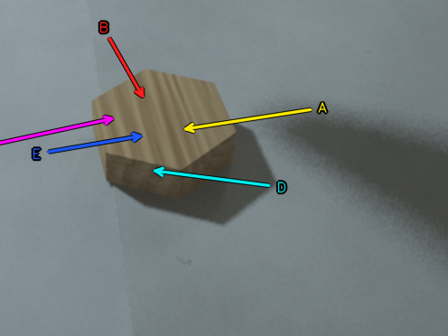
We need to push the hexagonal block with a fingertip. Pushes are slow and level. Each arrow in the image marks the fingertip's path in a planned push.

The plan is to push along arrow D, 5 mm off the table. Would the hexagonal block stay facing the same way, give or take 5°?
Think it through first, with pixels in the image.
The push goes from [268, 185] to [155, 170].
In the image, it goes mostly left.
The center of mass is at [161, 130].
The push's line passes below the center of mass.
Pushing left, below the center of mass, turns it clockwise.
Answer: No.
